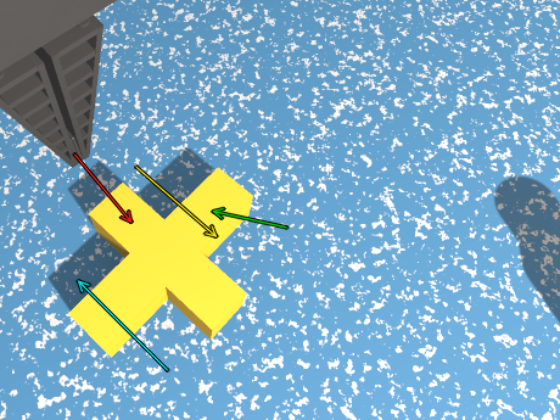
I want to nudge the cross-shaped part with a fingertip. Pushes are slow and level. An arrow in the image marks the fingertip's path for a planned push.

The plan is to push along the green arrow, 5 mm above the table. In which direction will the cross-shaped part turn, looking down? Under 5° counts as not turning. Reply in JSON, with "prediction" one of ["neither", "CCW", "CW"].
{"prediction": "CCW"}
